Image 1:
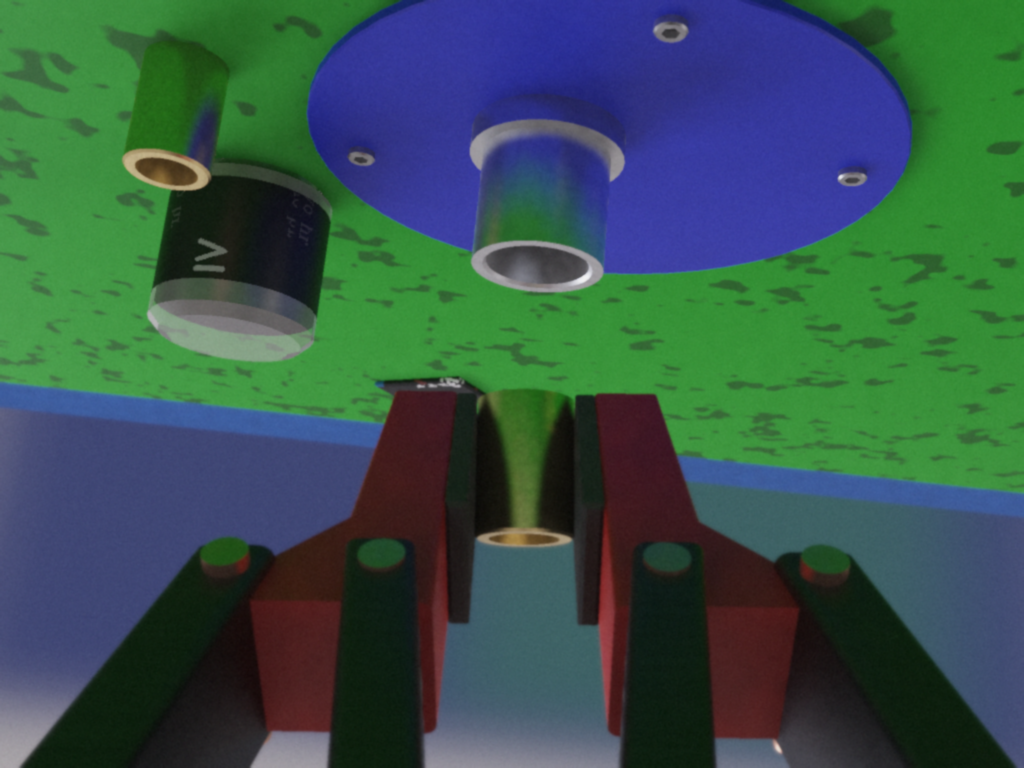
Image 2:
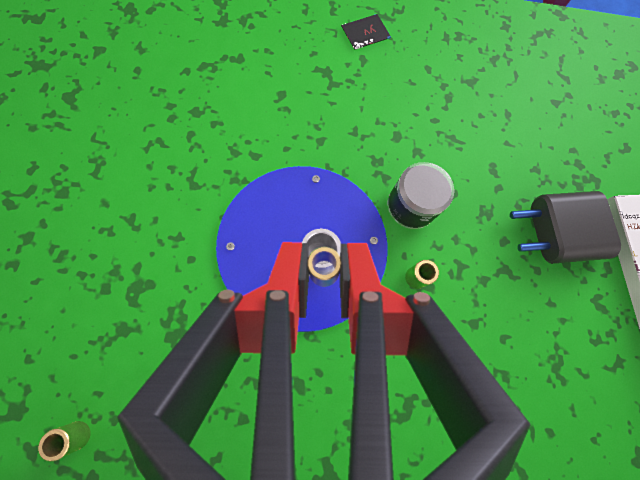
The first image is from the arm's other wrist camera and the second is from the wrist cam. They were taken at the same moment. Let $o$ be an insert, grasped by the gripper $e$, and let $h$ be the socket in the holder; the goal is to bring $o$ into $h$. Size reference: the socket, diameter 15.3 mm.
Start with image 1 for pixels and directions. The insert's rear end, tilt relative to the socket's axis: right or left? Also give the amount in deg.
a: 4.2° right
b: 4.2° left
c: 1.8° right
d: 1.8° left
a
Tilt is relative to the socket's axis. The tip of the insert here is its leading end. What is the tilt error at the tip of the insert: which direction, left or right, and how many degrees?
Left, 4.2°
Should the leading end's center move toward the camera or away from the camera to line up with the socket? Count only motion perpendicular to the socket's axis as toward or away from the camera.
Away
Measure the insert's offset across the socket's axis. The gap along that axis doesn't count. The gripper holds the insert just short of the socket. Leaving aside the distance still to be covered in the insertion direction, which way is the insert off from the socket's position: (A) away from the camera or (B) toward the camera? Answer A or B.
B
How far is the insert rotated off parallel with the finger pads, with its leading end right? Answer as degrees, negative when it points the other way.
0.0
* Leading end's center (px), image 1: [525, 402]
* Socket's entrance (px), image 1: [537, 267]
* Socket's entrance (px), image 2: [321, 247]
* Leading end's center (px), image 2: [324, 271]
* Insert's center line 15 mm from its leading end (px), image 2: [324, 264]
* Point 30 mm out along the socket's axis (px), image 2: [326, 229]
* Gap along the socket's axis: 25 mm
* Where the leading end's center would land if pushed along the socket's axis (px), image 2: [320, 281]
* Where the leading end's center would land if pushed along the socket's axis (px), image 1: [541, 220]
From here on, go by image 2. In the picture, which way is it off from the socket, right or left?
left
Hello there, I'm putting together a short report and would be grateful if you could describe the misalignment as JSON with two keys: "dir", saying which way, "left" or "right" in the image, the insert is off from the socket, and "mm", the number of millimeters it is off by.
{"dir": "left", "mm": 1}
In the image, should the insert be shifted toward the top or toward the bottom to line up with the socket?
Toward the top
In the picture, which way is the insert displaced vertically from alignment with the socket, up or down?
Down
